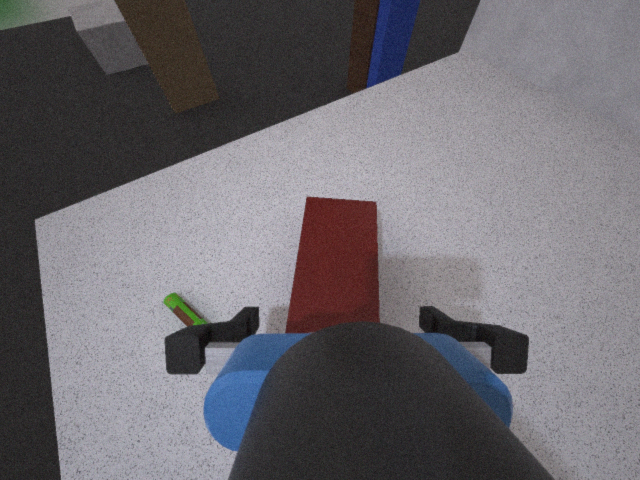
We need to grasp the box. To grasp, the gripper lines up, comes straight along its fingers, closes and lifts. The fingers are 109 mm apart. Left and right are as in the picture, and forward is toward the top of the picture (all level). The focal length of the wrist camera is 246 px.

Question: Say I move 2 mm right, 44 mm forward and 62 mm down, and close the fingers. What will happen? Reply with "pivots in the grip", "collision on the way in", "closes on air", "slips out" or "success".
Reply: success
